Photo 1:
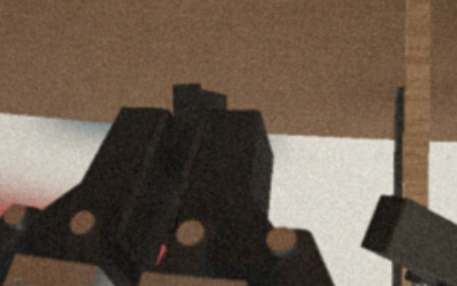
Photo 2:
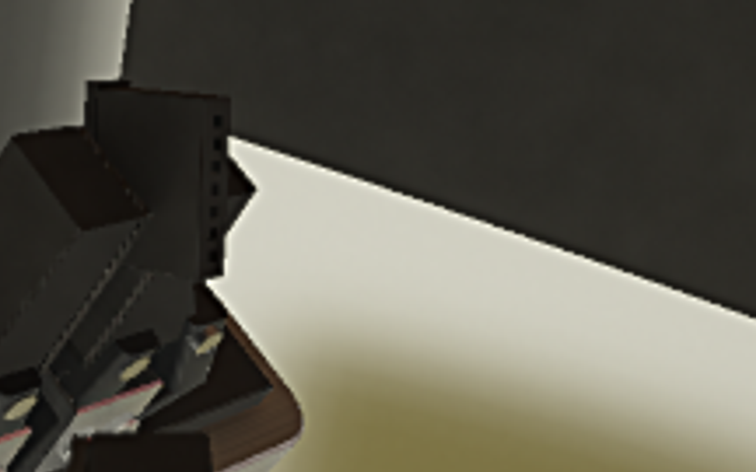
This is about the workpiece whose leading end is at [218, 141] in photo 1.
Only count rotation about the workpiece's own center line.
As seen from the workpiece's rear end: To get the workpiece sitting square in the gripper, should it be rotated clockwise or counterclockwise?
clockwise

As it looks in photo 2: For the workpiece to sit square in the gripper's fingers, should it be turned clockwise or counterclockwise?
counterclockwise
